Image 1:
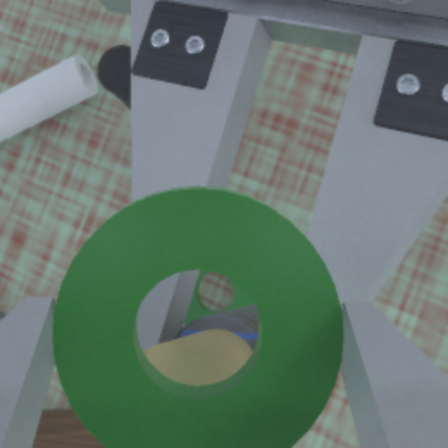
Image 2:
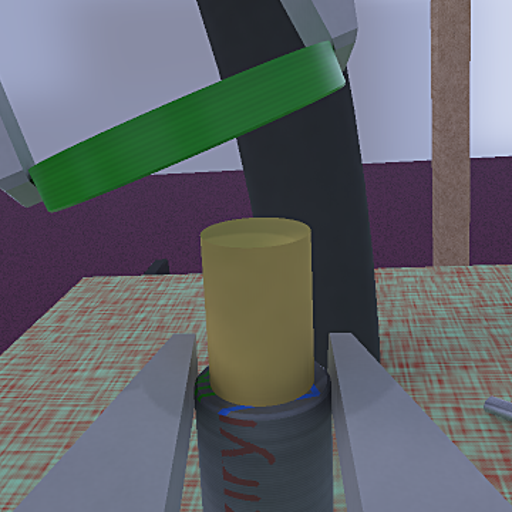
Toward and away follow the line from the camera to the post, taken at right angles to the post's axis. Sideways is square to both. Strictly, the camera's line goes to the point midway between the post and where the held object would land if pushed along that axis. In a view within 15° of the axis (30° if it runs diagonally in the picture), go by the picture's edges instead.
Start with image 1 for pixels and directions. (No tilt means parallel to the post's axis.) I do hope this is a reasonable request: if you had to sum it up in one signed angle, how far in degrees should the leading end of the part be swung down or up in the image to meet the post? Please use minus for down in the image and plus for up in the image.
-15°

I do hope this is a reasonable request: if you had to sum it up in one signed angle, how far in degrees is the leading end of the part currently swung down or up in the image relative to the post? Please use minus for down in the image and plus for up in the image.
+15°

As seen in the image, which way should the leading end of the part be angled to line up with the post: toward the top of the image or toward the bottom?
bottom

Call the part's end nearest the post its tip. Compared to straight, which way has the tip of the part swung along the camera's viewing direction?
Away from the camera

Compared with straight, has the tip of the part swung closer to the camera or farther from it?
farther

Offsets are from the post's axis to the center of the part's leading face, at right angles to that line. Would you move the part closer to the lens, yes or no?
No

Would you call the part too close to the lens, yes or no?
Yes

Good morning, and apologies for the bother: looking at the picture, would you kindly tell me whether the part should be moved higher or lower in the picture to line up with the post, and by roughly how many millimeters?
Lower, by 8 mm
